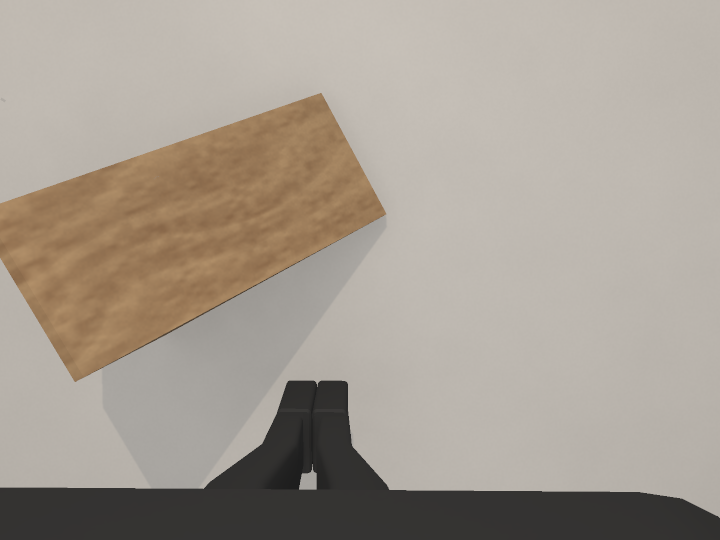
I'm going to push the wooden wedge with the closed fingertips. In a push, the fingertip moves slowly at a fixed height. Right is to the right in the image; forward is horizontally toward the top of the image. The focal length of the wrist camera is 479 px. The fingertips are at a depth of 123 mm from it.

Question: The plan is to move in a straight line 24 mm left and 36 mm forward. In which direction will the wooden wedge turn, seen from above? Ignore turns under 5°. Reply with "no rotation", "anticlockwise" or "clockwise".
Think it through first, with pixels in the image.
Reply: The push goes from (317, 409) to (219, 270).
In the image, it goes mostly up.
The center of mass is at (191, 235).
The push's line passes through the center of mass.
Pushing up, through the center of mass, slides it with almost no turn.
Answer: no rotation

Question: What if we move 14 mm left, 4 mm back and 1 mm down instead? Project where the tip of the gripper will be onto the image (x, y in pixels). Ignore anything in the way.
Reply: (263, 421)

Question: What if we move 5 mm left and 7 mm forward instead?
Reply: (297, 381)

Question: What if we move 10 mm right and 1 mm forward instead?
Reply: (355, 403)

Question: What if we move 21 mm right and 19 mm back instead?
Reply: (398, 479)
